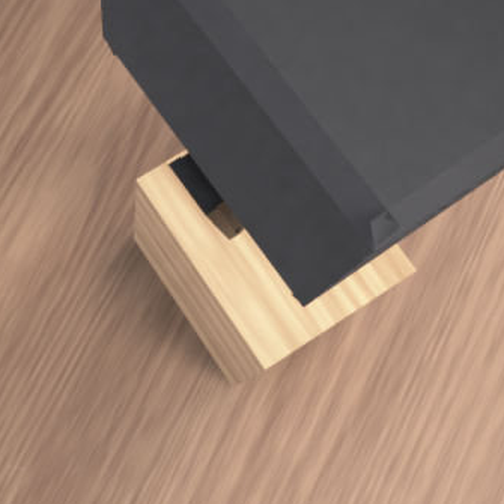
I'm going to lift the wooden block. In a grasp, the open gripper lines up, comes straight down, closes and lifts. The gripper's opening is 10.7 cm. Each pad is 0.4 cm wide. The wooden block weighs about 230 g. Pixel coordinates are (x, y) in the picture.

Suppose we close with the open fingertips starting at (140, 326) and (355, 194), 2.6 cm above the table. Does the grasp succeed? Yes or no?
Yes
